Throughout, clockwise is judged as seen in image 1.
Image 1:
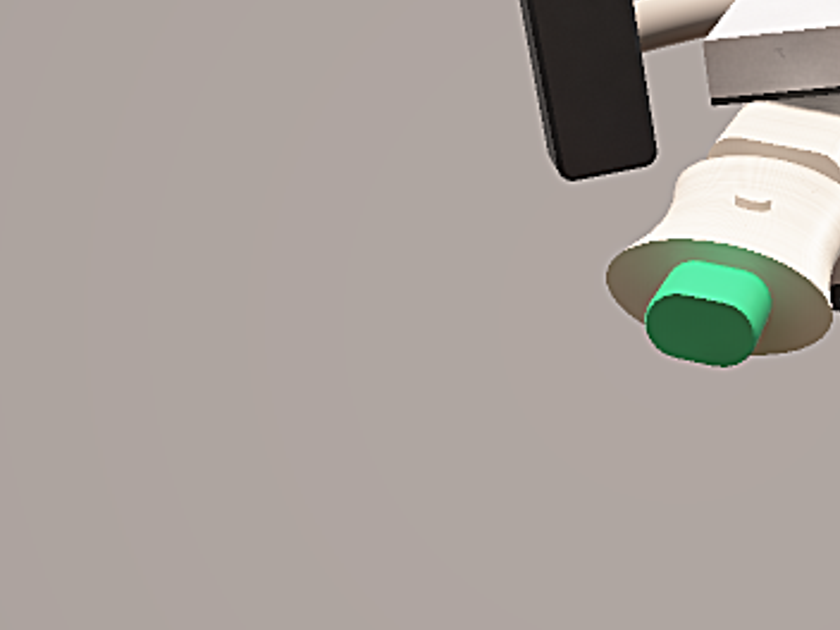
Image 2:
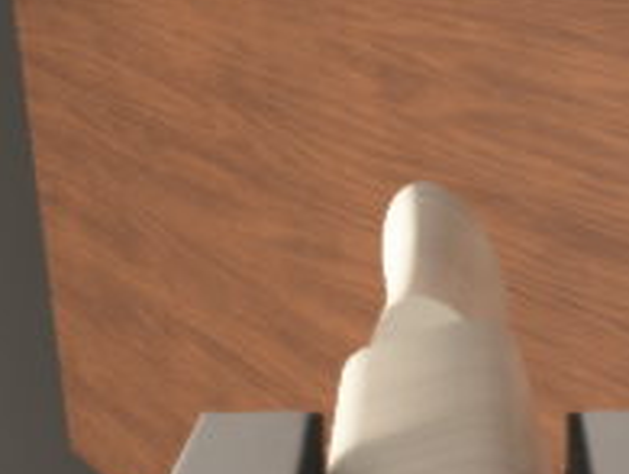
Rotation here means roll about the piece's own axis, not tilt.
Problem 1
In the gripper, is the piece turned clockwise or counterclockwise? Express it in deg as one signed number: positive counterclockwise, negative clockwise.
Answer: -16

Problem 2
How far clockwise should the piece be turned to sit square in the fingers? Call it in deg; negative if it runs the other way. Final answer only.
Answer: -16
